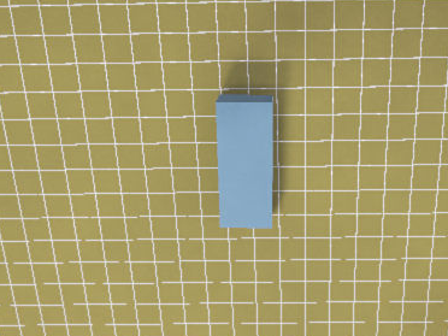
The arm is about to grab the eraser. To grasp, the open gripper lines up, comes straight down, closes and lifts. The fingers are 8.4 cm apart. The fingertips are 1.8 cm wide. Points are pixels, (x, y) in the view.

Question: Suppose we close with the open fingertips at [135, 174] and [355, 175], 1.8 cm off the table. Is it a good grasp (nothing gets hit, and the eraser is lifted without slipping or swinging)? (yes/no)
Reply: no
